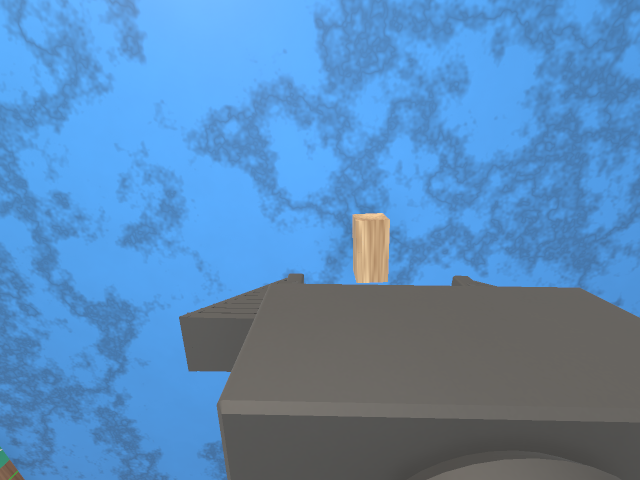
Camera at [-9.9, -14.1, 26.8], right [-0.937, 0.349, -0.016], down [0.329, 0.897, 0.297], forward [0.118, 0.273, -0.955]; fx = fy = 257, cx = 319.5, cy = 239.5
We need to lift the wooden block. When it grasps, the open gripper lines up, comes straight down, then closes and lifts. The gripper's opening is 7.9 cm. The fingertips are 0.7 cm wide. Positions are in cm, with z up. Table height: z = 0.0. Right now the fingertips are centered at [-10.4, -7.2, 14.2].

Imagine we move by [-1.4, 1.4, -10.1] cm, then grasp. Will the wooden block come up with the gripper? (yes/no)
no
